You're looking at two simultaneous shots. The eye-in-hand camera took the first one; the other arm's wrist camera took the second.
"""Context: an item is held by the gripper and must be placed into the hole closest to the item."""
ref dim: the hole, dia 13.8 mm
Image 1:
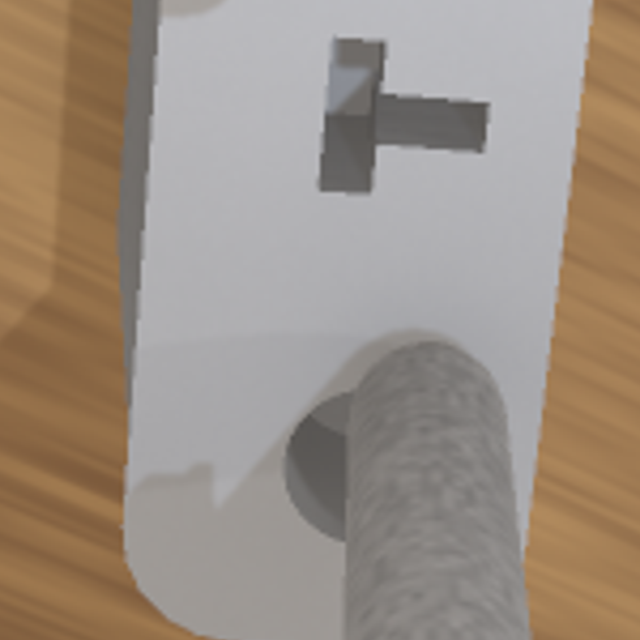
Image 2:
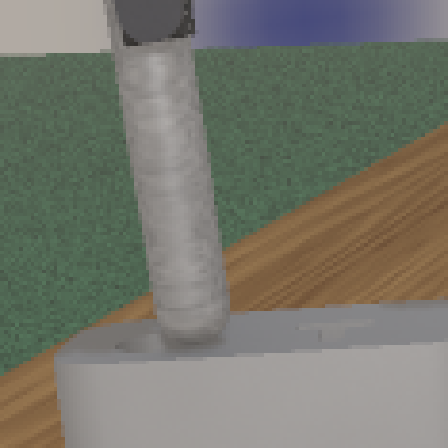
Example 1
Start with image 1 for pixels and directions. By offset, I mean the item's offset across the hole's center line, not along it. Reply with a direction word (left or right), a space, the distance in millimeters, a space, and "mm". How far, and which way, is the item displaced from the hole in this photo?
right 4.8 mm

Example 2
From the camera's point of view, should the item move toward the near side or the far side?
Toward the far side.

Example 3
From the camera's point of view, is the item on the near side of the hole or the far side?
The near side.

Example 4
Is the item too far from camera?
No

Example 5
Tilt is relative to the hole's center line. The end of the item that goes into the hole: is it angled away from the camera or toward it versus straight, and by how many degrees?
Toward the camera, 3°

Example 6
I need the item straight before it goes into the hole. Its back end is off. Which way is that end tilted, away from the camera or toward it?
Away from the camera.
